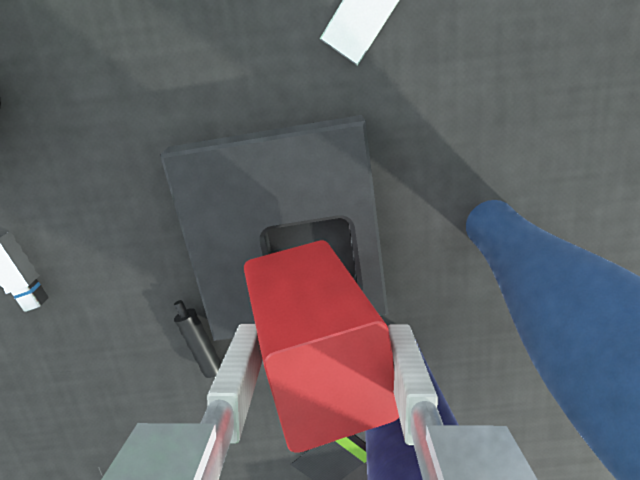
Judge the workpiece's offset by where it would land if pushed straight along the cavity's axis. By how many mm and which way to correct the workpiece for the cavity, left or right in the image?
7 mm right

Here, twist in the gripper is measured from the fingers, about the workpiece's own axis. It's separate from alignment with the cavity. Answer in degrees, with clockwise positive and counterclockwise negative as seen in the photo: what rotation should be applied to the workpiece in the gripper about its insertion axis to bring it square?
+11°

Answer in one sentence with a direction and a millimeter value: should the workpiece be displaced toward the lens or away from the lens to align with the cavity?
It should be displaced 3 mm toward the lens.

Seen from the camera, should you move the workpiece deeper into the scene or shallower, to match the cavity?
Shallower

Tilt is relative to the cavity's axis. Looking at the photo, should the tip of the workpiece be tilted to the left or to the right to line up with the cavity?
To the right.

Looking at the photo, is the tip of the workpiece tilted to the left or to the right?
To the left.

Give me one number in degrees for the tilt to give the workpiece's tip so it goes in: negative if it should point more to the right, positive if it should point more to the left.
-11°

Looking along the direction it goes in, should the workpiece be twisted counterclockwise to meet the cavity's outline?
No.

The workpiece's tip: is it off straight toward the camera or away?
Away, by 4°.

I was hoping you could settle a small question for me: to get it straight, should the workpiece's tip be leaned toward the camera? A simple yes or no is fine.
Yes

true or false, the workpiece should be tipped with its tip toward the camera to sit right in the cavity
true
